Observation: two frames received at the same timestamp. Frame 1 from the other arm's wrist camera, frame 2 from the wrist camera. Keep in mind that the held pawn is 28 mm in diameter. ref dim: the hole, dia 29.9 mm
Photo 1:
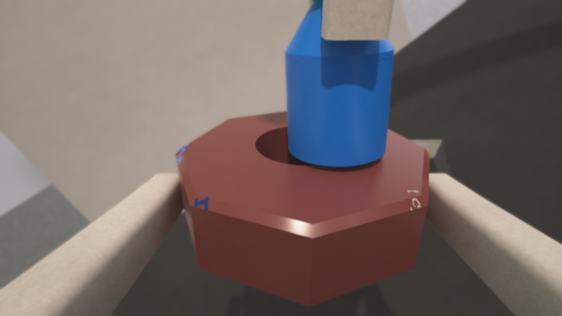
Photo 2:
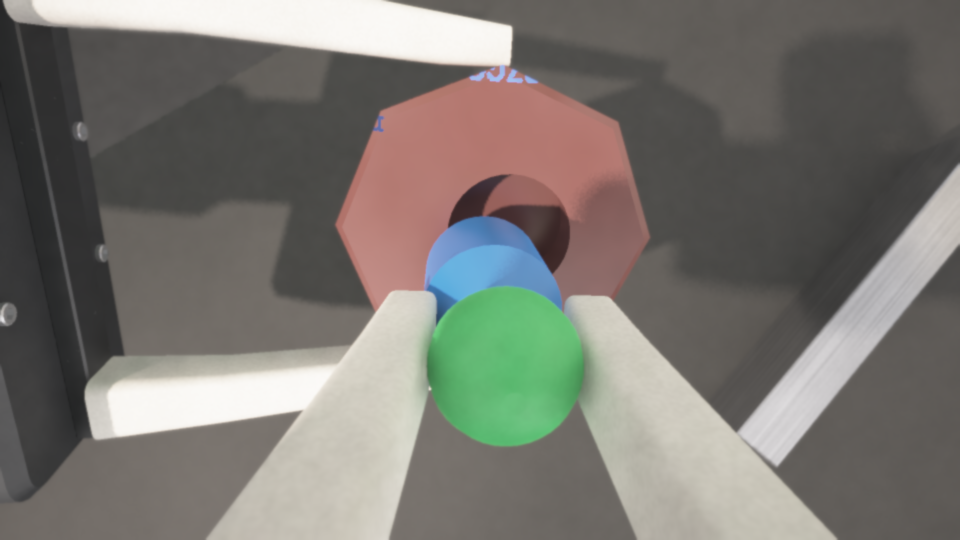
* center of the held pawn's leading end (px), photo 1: (335, 147)
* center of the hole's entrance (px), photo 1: (303, 143)
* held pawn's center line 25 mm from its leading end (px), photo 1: (337, 60)
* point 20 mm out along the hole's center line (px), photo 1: (305, 79)
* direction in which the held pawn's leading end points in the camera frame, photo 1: [0.04, 0.92, 0.39]
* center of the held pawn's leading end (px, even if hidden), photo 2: (483, 271)
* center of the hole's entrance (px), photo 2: (508, 235)
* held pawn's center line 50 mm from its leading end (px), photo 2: (504, 363)
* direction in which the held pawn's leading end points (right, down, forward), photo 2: [-0.07, -0.28, 0.96]
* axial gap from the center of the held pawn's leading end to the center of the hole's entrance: 1.1 mm
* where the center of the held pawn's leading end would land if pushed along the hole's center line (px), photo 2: (483, 270)
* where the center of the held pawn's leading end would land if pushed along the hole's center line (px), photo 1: (335, 151)
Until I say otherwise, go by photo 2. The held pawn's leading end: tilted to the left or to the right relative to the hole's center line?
left
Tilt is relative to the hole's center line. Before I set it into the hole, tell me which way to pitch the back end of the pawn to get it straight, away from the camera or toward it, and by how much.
Away from the camera by 2.0°
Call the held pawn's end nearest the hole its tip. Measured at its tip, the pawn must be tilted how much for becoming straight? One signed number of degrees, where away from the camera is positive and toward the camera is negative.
-2.0°
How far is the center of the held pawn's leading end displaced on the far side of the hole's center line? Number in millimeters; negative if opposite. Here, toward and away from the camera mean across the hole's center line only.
+8.2
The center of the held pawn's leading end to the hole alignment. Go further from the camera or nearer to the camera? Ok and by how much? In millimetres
nearer, 8.2 mm
